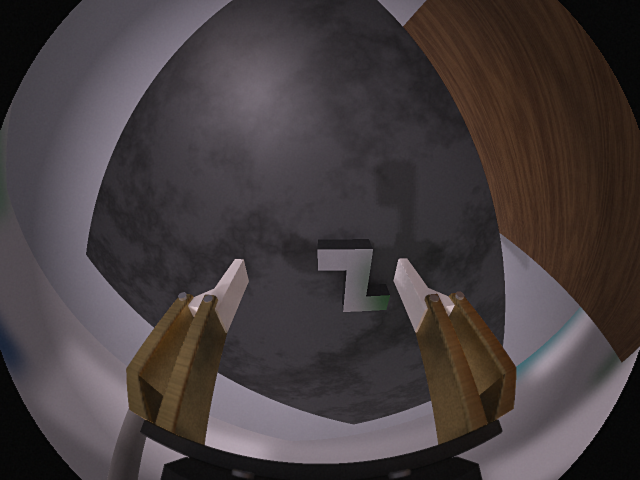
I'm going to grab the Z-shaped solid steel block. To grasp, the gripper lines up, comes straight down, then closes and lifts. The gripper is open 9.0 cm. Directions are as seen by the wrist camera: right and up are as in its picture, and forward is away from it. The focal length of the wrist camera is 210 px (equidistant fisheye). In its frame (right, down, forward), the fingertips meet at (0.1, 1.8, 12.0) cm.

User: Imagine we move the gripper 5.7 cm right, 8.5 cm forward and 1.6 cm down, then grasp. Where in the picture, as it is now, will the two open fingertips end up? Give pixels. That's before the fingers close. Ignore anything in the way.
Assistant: (332, 274) and (416, 272)

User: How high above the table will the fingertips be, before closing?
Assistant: 0.3 cm

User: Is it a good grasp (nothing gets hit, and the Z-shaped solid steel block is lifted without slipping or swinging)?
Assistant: Yes.

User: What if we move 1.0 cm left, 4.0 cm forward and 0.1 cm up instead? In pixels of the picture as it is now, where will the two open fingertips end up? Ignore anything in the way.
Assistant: (251, 262) and (365, 262)

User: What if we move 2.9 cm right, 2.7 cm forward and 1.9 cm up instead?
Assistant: (297, 238) and (418, 238)

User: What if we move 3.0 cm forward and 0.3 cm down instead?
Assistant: (260, 268) and (381, 268)

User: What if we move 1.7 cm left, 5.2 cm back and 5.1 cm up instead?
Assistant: (172, 161) and (397, 149)
